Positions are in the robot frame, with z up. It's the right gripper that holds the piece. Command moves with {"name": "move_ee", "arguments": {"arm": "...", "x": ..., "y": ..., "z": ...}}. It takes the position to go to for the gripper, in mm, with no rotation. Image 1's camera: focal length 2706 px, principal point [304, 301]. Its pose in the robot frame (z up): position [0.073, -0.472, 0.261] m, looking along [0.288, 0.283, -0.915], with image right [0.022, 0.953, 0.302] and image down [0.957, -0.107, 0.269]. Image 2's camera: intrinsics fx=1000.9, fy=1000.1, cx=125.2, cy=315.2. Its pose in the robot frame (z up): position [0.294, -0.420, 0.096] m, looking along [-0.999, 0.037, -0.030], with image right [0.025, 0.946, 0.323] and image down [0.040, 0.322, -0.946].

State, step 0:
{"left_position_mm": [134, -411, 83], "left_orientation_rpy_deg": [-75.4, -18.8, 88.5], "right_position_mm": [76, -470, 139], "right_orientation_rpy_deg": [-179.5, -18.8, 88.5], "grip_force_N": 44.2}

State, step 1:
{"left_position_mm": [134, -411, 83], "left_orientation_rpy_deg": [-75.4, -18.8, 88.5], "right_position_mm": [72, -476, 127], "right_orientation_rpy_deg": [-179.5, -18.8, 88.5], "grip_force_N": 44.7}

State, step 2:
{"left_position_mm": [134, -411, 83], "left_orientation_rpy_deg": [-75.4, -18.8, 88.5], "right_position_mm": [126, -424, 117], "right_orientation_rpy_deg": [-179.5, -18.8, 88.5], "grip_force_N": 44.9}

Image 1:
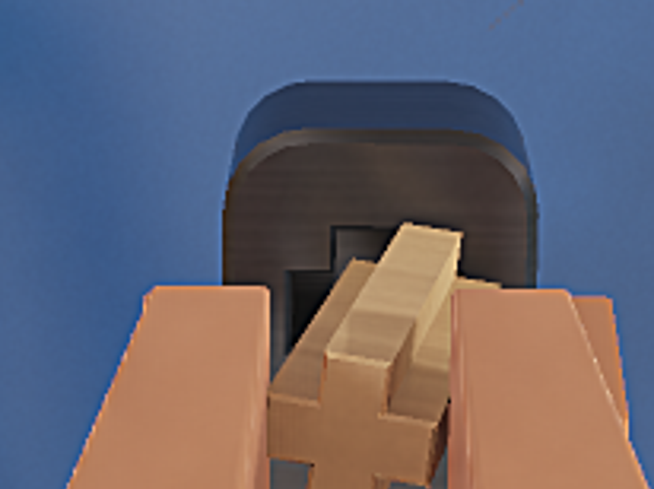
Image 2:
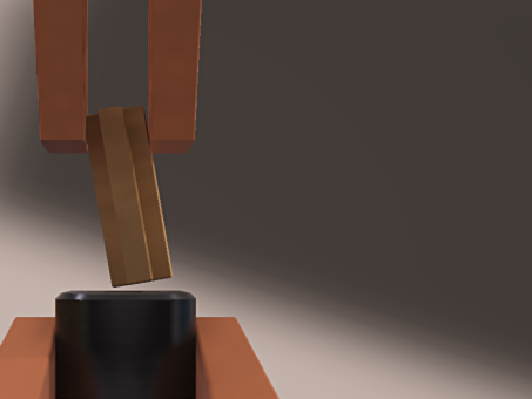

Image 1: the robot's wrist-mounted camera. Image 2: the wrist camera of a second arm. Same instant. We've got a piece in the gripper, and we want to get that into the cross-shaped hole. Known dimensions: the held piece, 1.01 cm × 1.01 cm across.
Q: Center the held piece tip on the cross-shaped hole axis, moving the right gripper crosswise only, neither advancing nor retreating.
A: {"name": "move_ee", "arguments": {"arm": "right", "x": 127, "y": -427, "z": 116}}
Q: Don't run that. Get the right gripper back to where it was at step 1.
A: {"name": "move_ee", "arguments": {"arm": "right", "x": 72, "y": -476, "z": 127}}
